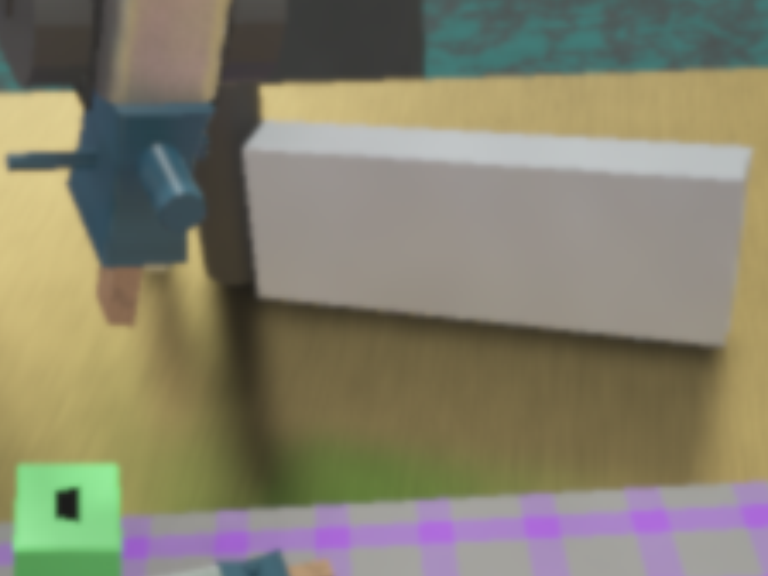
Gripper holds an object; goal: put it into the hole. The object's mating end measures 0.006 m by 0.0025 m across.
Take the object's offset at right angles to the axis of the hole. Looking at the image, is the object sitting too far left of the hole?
No
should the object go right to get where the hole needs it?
no
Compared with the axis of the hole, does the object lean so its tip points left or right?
left
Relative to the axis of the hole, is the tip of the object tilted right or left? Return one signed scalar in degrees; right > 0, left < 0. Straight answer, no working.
-5
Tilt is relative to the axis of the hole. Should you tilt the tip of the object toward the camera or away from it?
toward
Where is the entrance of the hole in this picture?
[67, 504]
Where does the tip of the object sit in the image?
[113, 309]
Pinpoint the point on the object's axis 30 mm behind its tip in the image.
[153, 10]
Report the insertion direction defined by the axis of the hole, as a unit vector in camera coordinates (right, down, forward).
[-0.02, 0.80, 0.60]
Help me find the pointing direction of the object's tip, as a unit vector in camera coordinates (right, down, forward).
[-0.11, 0.74, 0.66]
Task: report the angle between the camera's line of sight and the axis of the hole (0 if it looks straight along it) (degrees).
52 degrees
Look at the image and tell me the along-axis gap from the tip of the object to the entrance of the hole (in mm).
23.9 mm
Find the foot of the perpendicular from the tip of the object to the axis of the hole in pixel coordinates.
[68, 305]
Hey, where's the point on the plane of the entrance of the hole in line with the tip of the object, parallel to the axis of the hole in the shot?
[108, 508]
